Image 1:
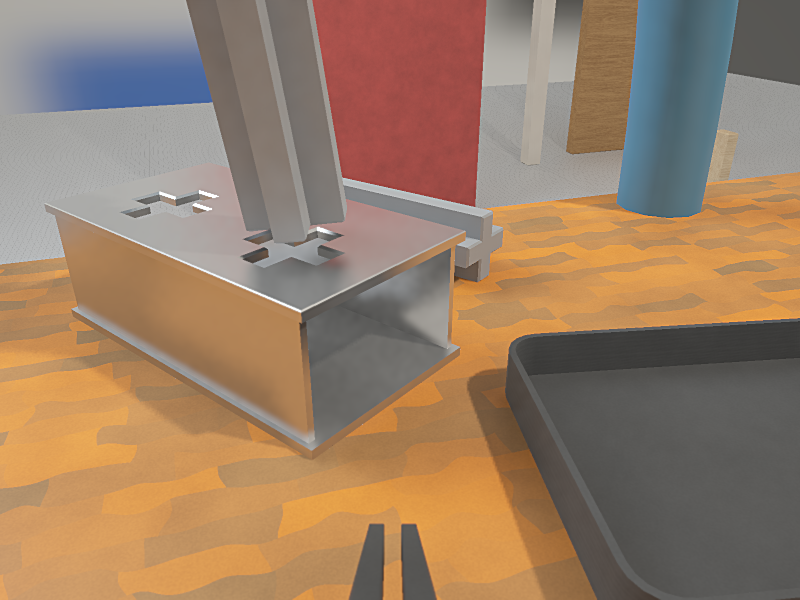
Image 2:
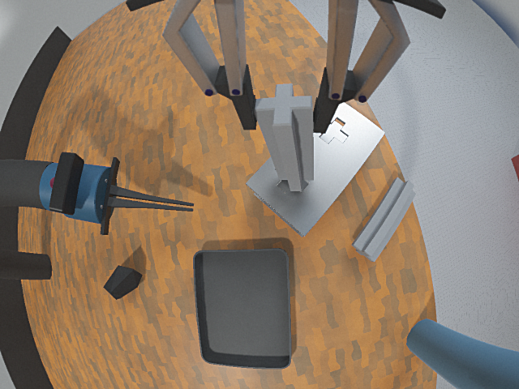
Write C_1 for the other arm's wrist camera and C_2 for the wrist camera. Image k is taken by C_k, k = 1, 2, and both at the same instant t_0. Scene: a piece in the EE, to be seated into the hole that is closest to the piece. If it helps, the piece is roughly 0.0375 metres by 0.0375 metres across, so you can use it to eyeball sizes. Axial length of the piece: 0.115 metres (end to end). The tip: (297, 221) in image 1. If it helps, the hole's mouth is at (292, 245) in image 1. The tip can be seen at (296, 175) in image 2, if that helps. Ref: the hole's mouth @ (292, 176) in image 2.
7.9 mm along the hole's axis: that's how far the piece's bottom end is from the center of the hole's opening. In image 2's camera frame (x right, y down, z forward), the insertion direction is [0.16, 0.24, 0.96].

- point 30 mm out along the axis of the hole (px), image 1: (286, 168)
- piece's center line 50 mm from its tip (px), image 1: (269, 88)
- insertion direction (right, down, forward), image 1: [0.00, 0.89, 0.46]
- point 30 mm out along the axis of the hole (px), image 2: (291, 167)
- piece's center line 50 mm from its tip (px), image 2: (292, 152)
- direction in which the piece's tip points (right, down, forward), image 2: [0.24, 0.35, 0.91]
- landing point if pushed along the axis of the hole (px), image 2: (296, 177)
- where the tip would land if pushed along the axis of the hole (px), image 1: (299, 240)
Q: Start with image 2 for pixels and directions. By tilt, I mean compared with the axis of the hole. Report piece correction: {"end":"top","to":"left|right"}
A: {"end":"top","to":"right"}
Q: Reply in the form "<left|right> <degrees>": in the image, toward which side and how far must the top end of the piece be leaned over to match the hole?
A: right 5
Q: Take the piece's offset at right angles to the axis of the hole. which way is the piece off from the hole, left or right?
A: right
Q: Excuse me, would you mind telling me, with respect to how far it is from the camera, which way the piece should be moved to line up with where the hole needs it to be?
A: Farther from the camera
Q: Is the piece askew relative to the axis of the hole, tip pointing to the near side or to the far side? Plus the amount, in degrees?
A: near side, 7°
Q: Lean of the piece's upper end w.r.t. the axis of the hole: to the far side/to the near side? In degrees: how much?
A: far side, 7°
